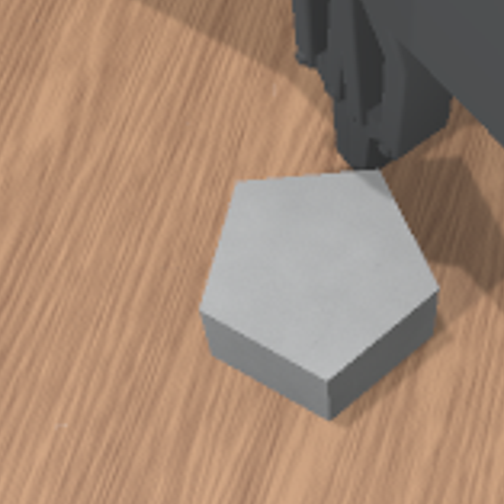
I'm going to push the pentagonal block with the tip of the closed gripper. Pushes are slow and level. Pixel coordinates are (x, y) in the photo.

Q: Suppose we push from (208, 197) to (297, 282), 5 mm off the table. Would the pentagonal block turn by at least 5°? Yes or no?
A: No
